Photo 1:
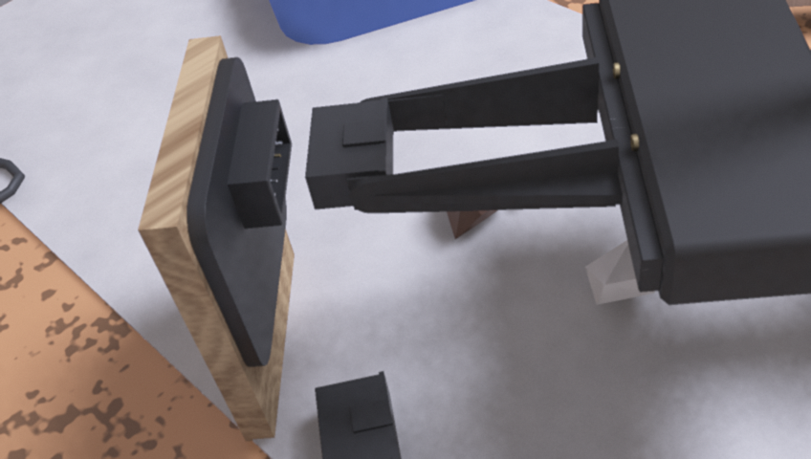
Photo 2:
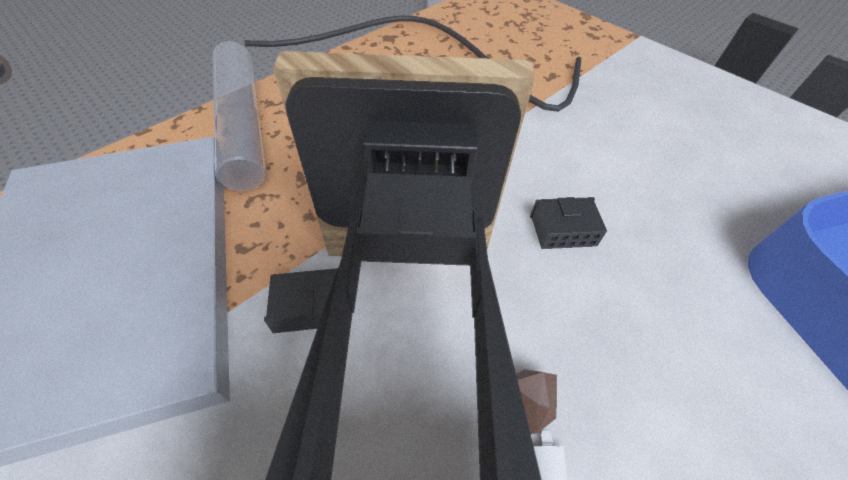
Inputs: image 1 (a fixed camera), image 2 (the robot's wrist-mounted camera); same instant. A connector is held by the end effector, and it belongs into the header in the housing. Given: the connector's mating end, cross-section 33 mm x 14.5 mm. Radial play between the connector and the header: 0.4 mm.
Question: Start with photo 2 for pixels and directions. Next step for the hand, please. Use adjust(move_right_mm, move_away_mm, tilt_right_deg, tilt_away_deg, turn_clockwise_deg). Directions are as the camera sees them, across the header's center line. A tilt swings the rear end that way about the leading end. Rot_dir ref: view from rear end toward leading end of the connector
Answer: adjust(0.0, 0.0, 0, 0, 0)
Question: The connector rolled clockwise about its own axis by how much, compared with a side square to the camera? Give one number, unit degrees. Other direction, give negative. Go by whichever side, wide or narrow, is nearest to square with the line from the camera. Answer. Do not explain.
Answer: -1
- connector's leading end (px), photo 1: (313, 157)
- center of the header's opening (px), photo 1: (280, 160)
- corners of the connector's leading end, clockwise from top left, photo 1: (311, 107), (320, 140), (314, 210), (304, 177)
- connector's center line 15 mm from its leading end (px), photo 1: (359, 153)
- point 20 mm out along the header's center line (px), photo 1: (342, 154)
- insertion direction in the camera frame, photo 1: [-0.99, 0.09, 0.10]
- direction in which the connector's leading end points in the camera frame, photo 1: [-0.99, 0.09, 0.10]
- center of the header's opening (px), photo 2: (419, 167)
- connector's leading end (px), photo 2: (418, 189)
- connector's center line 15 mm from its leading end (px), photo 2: (417, 224)
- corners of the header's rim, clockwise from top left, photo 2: (370, 149), (469, 153), (464, 184), (373, 181)
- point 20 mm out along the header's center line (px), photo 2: (417, 211)
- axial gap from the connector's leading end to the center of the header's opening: 10.5 mm
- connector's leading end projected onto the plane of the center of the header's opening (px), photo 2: (419, 167)
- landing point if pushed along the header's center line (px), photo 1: (280, 160)
